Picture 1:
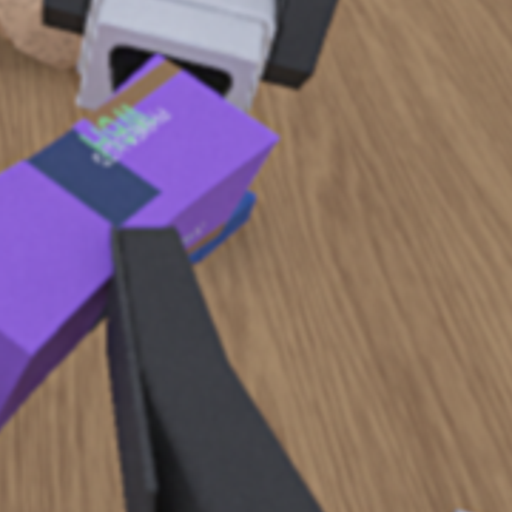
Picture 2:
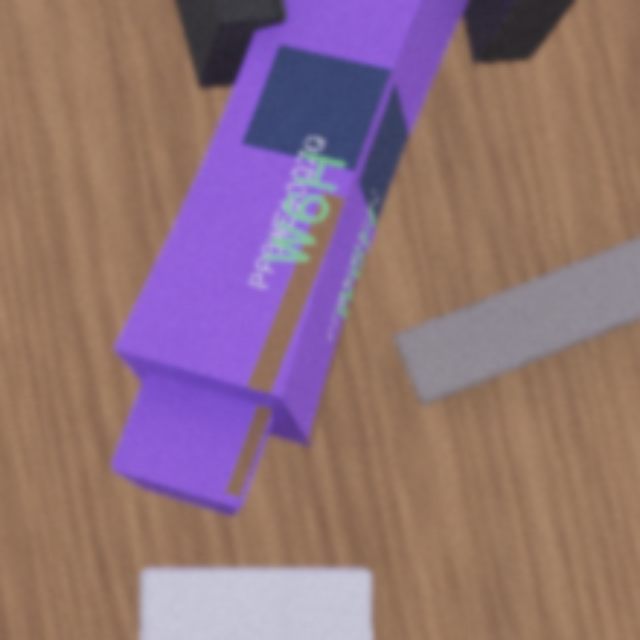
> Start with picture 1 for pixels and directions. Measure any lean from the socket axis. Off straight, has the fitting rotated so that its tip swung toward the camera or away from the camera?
Away from the camera
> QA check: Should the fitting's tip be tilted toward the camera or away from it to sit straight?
The tip should be tilted 4° toward the camera.
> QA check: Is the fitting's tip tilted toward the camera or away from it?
The tip is tilted 4° away from the camera.
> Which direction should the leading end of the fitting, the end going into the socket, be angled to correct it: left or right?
left
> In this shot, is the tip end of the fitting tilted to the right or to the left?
It's tilted to the right.
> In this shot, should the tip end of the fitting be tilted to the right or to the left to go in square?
It should be tilted to the left.
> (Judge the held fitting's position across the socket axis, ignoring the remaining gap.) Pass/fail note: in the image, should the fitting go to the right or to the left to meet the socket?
To the left
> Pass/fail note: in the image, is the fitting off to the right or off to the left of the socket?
Off to the right
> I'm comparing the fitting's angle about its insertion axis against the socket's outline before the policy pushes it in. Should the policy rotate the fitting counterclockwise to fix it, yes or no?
Yes.
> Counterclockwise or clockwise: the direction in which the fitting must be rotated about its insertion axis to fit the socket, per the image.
counterclockwise
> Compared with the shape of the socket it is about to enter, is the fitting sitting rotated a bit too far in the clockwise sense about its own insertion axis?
Yes
